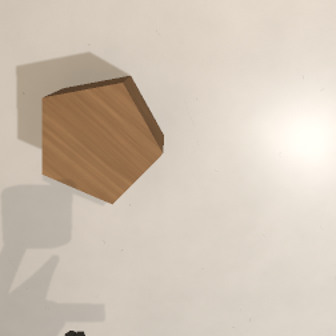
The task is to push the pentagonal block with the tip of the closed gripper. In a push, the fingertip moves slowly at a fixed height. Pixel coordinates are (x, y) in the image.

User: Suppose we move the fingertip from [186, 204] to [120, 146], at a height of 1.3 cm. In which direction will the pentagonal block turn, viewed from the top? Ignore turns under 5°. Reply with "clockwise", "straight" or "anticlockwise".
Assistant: straight
